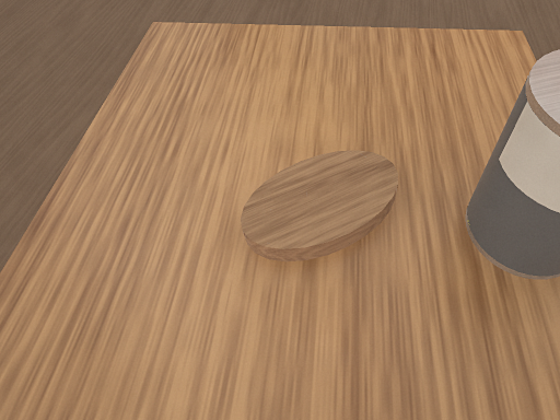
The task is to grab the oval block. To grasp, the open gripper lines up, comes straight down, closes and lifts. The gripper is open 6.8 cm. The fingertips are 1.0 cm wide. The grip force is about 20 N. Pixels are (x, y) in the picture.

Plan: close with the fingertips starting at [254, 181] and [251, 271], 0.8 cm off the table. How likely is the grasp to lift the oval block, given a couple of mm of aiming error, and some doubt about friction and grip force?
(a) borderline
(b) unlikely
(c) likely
b
